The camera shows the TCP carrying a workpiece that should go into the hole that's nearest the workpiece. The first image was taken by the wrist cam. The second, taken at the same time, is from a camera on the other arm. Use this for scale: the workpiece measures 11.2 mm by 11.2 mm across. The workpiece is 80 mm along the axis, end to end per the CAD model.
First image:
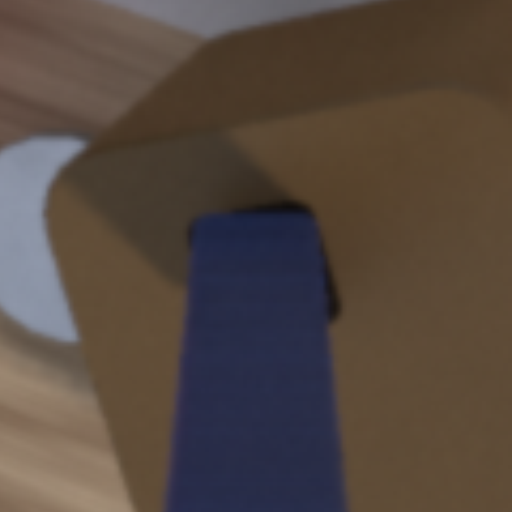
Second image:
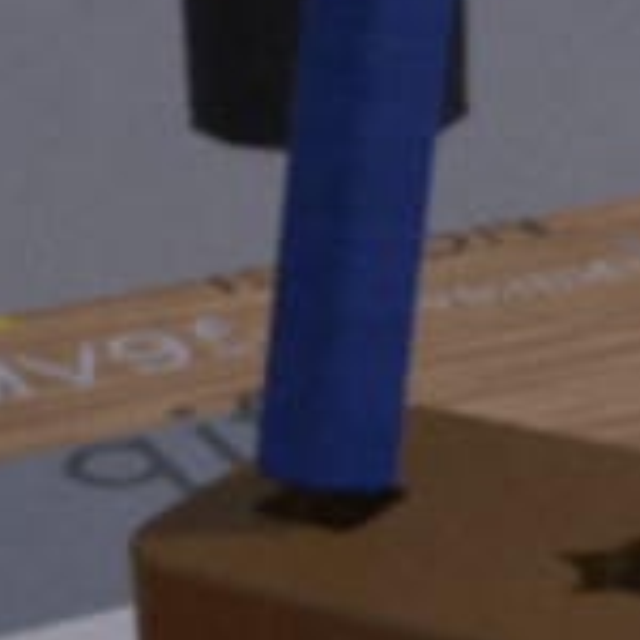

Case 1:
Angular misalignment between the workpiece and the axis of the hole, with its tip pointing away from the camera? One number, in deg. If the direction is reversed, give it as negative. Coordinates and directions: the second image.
-14
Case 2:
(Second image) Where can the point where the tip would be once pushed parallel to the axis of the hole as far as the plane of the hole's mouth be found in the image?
[324, 499]
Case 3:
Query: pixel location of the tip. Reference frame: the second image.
[324, 482]
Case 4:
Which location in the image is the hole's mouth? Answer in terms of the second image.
[331, 500]
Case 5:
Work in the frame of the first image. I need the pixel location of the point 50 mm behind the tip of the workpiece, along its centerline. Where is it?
[255, 493]
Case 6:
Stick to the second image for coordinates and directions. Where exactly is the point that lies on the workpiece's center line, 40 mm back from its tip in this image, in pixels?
[368, 90]
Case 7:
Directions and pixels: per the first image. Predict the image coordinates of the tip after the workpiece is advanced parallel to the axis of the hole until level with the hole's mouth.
[261, 263]
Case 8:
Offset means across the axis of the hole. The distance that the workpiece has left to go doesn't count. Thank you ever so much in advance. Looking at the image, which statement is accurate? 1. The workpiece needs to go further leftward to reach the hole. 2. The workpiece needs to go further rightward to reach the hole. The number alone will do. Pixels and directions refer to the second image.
2
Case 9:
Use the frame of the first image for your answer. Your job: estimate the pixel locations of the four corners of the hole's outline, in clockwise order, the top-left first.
[181, 219], [310, 196], [346, 323], [218, 342]
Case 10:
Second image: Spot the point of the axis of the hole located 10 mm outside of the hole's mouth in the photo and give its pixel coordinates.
[326, 410]
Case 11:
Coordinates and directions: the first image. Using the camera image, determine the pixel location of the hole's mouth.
[263, 271]
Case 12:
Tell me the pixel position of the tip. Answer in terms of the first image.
[255, 270]
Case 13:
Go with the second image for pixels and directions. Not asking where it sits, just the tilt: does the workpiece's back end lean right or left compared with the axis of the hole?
right
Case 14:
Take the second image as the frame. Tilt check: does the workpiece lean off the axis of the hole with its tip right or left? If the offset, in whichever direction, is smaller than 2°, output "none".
left
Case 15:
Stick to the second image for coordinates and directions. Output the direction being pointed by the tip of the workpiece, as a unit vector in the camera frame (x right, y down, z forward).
[-0.12, 0.97, 0.19]
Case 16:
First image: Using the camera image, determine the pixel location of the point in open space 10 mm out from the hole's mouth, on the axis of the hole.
[232, 312]
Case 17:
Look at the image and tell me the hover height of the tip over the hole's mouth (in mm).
1.8 mm
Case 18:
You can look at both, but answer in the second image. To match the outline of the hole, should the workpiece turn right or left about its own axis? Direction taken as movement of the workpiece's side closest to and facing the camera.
right
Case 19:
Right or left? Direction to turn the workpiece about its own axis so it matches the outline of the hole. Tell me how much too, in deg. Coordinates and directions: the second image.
right, 15°
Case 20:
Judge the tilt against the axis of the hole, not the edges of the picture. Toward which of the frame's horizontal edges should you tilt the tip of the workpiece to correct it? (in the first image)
Toward the top edge
